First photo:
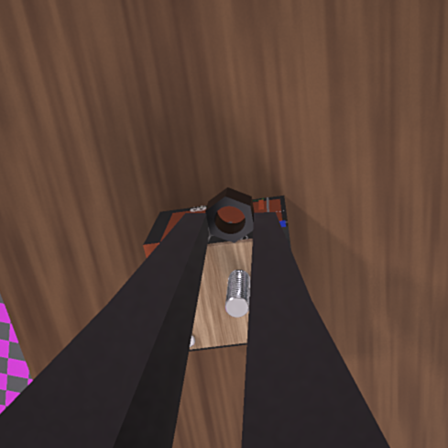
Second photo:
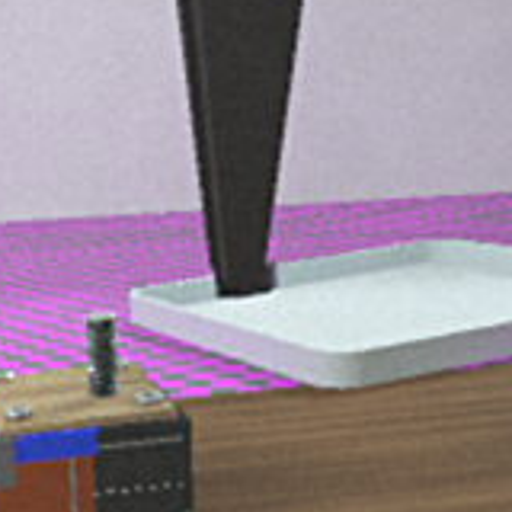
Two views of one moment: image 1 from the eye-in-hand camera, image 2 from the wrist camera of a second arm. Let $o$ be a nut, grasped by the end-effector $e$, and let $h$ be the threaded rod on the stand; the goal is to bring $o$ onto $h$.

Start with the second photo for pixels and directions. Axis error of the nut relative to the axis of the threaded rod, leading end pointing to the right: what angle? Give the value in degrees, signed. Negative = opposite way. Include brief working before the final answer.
Leading end at [247, 293]
10 mm back along its center line: [243, 250]
If it were straight, that would be at [247, 250]
The difference has a component of 4.2 px to the left
At about 4.43 px/mm, that's 4.2 / 4.43 = 0.9 mm
Its rear end leans asin(0.9 / 10) = 5° that way, so its leading end points to the right
Final answer: 5
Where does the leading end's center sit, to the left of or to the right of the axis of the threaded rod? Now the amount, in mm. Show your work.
Leading end at [247, 293], threaded rod at [100, 314]
Gap along the axis ≈ 2.2 mm
Pushed straight on, it lands at [247, 302]
Its miss has a component of 147.0 px to the right
Scale that way ≈ 4.27 px/mm
Offset = 147.0 / 4.27 = 34.4 mm
Final answer: 34.4 mm right
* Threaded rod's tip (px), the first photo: [237, 307]
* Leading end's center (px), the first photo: [232, 209]
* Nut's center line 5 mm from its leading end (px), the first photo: [230, 217]
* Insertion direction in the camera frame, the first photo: [-0.01, -0.42, 0.91]
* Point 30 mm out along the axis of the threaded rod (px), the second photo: [95, 186]
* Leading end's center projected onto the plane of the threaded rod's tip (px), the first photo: [232, 207]
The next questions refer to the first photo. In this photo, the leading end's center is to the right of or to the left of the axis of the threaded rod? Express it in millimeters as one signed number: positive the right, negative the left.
-4.6
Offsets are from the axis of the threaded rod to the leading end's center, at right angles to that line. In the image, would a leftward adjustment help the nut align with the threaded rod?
No
